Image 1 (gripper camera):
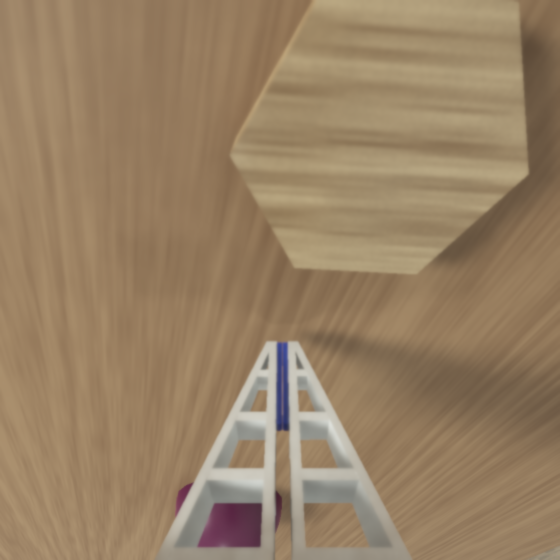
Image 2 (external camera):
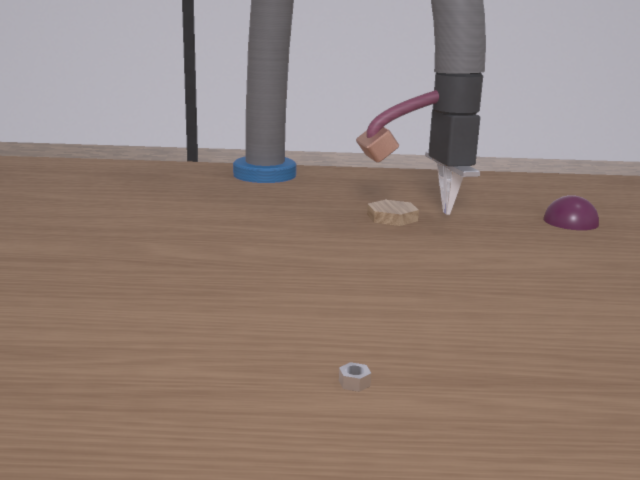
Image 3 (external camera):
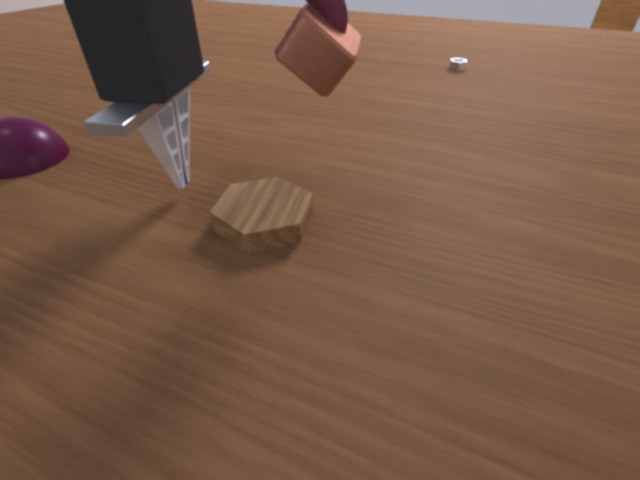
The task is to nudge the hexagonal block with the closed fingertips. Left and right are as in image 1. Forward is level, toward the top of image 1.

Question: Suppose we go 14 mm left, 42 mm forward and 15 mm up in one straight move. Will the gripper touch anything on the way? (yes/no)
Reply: no
